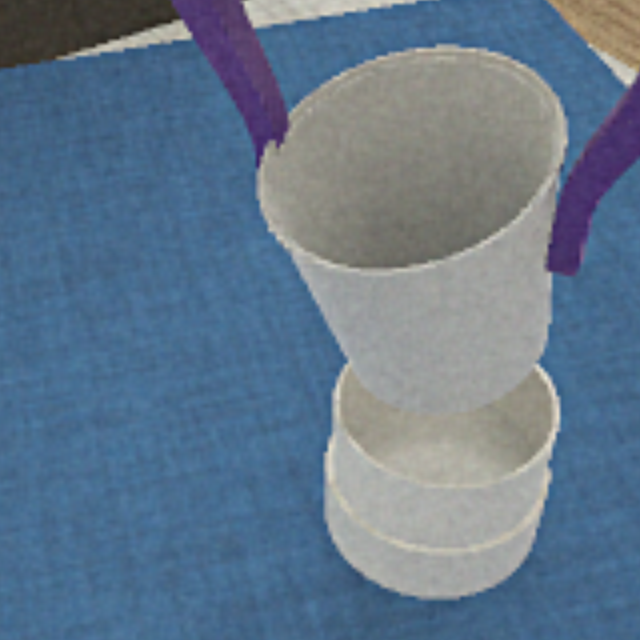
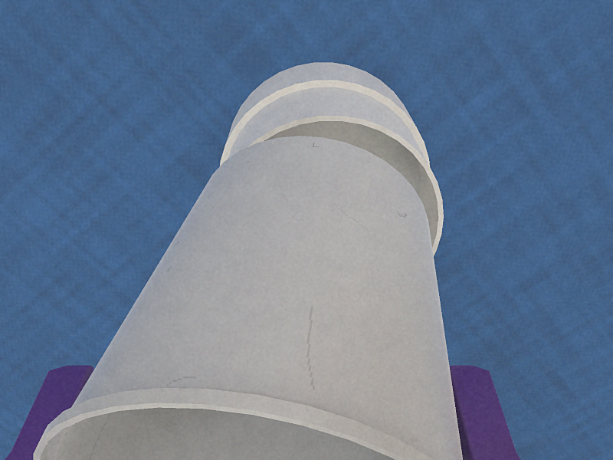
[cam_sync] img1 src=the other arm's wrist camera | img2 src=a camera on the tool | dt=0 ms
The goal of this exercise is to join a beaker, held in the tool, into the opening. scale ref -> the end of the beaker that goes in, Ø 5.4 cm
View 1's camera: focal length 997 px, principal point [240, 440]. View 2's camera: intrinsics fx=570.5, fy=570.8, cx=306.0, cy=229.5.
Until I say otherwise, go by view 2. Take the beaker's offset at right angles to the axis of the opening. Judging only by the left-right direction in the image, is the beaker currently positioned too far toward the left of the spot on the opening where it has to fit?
Yes
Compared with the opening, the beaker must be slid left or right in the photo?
Right
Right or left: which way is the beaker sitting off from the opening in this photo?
left
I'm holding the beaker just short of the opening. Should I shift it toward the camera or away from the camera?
I should shift it away from the camera.
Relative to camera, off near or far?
Near
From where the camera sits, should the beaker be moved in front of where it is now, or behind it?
behind
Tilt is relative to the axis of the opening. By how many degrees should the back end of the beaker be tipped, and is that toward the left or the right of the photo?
10°, toward the right.
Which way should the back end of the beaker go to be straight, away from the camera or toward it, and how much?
Toward the camera, 13 degrees.
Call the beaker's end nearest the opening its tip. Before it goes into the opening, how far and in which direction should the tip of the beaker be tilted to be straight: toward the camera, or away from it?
13° away from the camera
